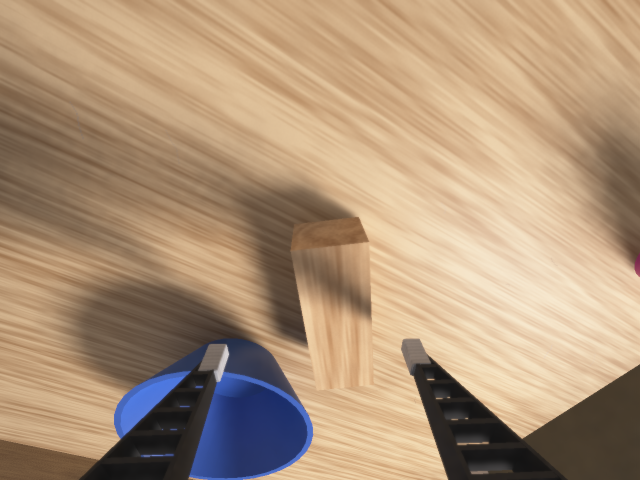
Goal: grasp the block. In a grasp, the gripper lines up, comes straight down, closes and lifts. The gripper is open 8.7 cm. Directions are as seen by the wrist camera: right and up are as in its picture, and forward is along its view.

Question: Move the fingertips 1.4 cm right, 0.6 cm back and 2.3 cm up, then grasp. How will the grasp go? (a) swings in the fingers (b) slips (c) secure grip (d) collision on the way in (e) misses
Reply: e

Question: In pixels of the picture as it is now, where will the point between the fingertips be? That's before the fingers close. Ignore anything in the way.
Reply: (344, 302)
